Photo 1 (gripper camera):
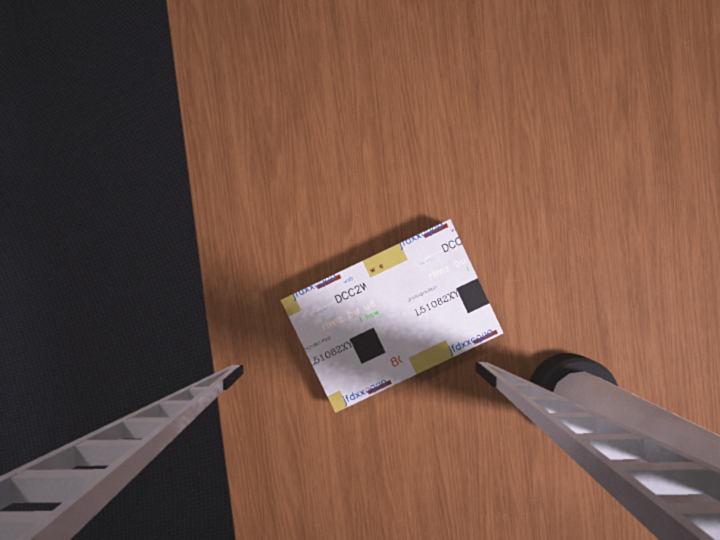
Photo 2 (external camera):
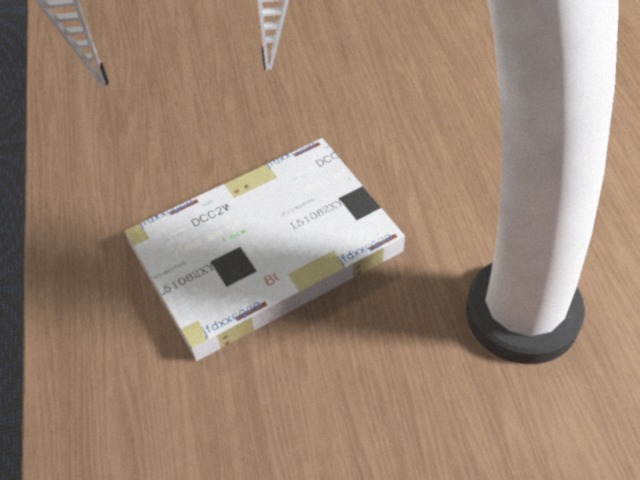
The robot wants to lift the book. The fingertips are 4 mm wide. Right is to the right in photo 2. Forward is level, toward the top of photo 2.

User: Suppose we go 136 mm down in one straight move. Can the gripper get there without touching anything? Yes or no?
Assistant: Yes
